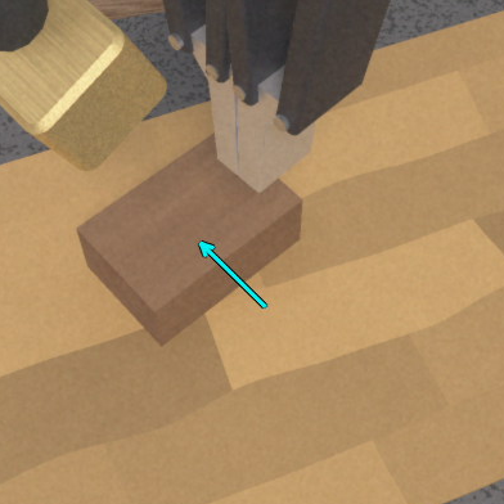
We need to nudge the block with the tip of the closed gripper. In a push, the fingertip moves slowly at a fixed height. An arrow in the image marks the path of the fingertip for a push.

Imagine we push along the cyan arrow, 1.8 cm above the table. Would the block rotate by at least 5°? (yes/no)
no
